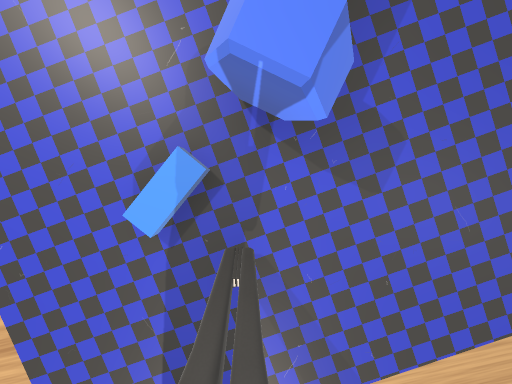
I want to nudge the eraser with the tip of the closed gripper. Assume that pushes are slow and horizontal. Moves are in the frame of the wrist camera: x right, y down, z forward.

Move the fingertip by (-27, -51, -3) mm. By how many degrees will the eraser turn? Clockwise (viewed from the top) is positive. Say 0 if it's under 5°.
-30
